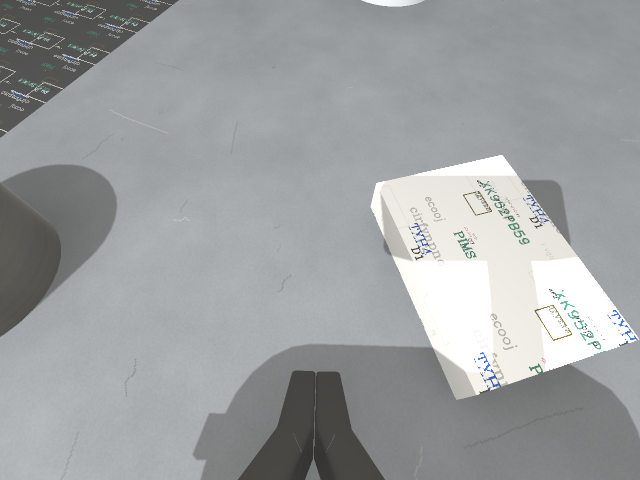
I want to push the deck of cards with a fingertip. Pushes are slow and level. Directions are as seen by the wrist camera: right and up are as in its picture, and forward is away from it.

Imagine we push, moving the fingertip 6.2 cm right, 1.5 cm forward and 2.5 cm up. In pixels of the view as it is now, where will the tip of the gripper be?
(483, 302)

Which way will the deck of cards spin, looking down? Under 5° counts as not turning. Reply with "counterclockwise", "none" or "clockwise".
counterclockwise

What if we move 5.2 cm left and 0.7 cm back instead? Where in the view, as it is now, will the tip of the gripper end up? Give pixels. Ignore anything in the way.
(144, 397)
